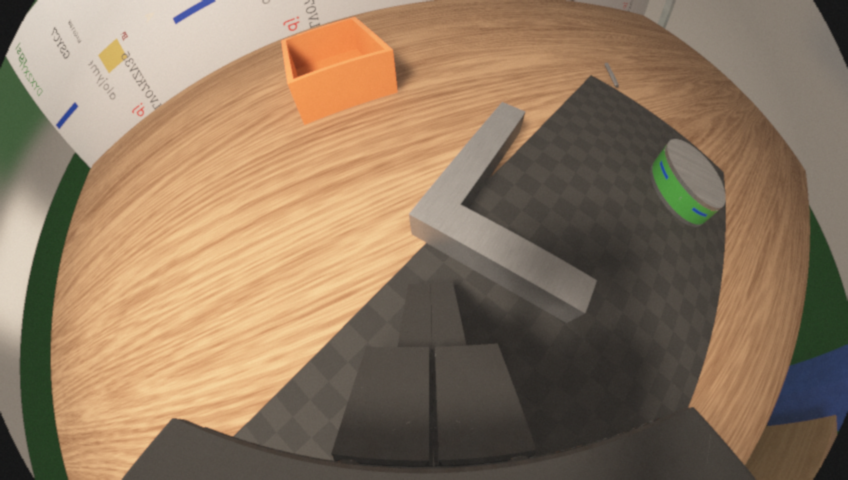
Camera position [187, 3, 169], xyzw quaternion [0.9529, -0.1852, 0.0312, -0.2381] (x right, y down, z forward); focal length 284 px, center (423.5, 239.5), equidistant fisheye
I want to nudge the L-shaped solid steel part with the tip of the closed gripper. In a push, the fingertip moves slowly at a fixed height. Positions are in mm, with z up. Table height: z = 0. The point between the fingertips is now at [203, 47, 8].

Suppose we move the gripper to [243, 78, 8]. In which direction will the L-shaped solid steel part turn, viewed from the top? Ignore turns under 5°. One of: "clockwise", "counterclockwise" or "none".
none

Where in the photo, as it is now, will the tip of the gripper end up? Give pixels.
[469, 231]

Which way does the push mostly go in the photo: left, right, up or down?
up

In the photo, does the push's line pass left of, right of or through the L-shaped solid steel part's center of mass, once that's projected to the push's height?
Through it
